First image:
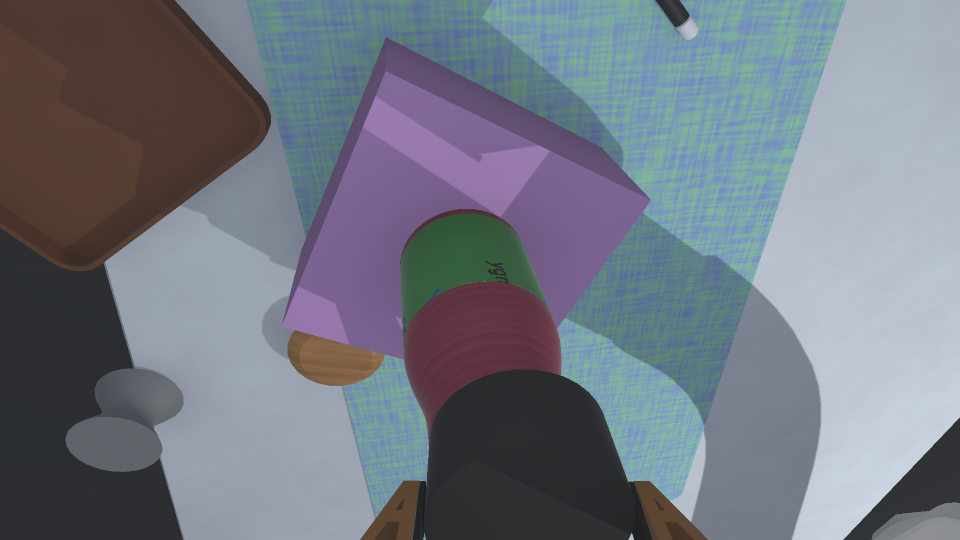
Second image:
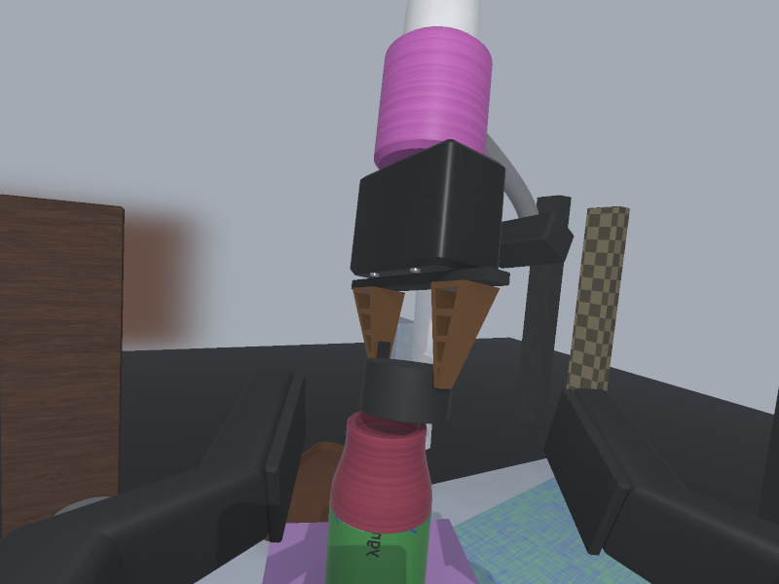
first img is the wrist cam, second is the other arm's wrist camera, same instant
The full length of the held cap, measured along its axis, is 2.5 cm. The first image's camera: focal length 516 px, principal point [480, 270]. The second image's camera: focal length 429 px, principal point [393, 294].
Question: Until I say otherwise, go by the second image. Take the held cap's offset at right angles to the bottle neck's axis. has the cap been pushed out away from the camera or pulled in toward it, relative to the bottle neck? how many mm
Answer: pushed out away from the camera, 2.9 mm
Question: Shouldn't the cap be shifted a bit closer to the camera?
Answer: Yes
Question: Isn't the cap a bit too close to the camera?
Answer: No
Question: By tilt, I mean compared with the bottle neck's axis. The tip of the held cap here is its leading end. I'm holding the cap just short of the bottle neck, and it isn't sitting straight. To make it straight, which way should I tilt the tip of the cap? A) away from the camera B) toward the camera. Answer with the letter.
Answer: A
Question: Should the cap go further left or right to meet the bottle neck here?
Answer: left
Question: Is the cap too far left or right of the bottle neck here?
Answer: right
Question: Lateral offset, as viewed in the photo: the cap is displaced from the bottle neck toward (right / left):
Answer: Right
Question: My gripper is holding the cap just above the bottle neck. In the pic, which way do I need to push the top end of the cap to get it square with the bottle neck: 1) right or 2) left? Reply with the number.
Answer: 2
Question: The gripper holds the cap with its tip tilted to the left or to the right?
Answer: The tip is tilted to the left.
